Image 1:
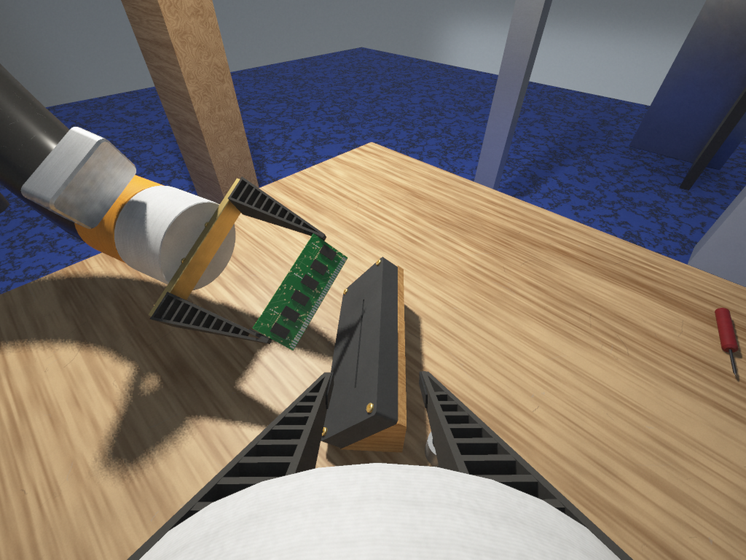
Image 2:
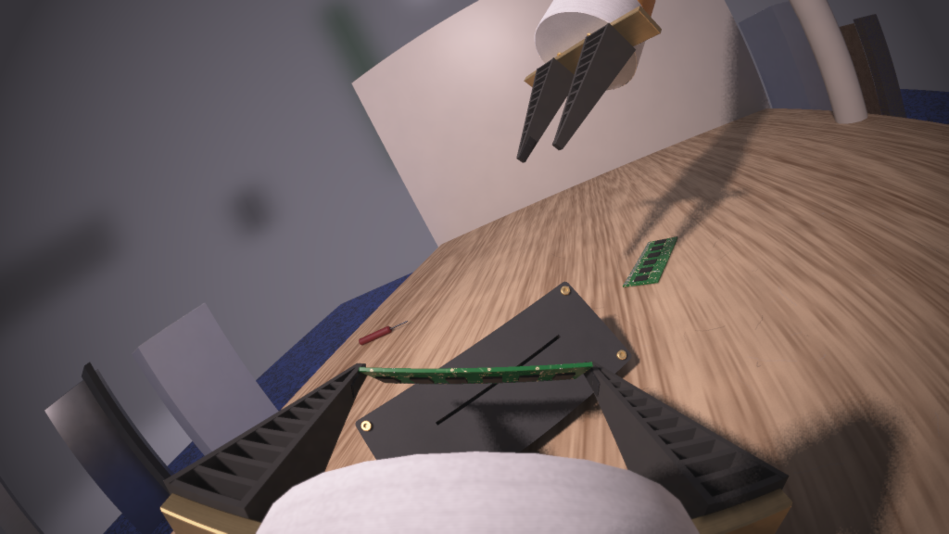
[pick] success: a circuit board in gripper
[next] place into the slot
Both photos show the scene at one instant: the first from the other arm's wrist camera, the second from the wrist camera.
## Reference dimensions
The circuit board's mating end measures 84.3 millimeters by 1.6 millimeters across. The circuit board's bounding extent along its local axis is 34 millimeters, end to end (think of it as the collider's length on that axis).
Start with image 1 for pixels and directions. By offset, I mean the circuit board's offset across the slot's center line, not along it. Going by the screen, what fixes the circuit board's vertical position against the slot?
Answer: Bring it lower

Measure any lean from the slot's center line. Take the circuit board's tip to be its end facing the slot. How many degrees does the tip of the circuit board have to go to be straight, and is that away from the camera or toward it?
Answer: 5°, away from the camera

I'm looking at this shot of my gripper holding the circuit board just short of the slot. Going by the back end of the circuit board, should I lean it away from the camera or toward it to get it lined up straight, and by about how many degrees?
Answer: Toward the camera, 5°

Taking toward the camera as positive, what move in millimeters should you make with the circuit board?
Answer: 11 mm

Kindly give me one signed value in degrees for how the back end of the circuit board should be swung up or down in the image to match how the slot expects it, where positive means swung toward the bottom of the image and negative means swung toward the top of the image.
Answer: +3°

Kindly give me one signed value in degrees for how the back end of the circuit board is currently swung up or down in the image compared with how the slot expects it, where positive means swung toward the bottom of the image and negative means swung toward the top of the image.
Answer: -3°

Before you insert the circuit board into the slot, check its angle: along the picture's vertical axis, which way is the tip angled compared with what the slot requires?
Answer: Down
